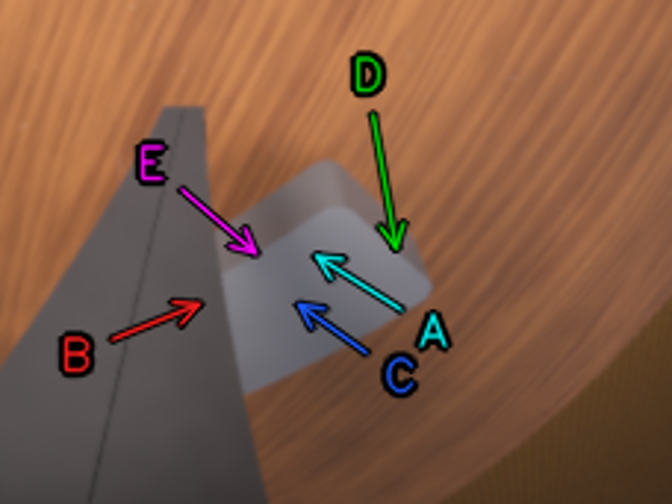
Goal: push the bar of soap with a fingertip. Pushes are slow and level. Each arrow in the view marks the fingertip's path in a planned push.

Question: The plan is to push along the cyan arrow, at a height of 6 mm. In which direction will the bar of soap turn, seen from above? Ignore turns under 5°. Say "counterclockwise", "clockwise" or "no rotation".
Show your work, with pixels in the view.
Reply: The push goes from (401, 309) to (317, 256).
In the view, it goes mostly left.
The center of mass is at (281, 290). Projected to the push's height, it's at (280, 276).
The push's line passes above the center of mass.
Pushing left, above the center of mass, turns it counterclockwise.
Answer: counterclockwise
